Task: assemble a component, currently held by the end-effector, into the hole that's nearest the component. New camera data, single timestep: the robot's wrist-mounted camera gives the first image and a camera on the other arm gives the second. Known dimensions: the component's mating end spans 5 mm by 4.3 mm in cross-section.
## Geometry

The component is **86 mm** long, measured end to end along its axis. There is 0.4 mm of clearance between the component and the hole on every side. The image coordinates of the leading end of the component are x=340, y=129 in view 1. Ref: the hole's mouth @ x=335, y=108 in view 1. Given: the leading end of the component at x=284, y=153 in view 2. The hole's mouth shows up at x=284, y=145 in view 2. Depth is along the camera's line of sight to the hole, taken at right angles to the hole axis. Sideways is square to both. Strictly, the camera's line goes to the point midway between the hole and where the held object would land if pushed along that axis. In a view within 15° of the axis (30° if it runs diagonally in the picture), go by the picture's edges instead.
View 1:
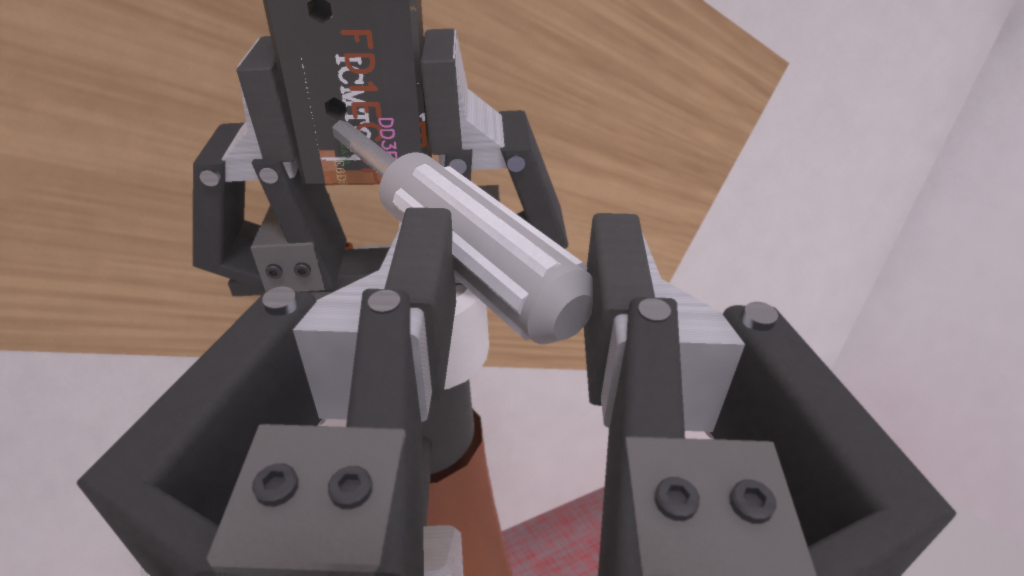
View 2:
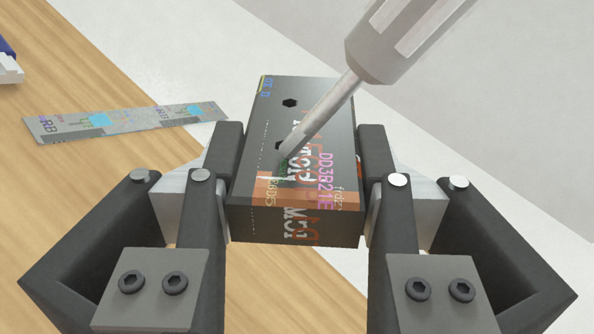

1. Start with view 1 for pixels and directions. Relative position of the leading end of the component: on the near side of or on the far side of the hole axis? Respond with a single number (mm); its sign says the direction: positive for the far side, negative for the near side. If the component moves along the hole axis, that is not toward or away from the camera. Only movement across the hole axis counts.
4.0
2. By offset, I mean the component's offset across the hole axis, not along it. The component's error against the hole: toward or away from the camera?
Away
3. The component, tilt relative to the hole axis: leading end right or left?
Left
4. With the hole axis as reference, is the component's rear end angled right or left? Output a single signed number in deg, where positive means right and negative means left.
31
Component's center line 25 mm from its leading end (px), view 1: x=390, y=169
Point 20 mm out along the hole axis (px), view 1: x=321, y=146
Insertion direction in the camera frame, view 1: [-0.05, -0.63, 0.78]
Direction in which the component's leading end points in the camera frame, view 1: [-0.61, -0.51, 0.61]
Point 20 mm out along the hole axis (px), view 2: x=283, y=81
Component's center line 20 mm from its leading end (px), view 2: x=331, y=102
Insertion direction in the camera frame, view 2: [-0.01, 0.75, 0.66]
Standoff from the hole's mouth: 1.2 mm
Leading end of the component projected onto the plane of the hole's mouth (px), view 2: x=284, y=156
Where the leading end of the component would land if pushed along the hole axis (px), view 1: x=341, y=126
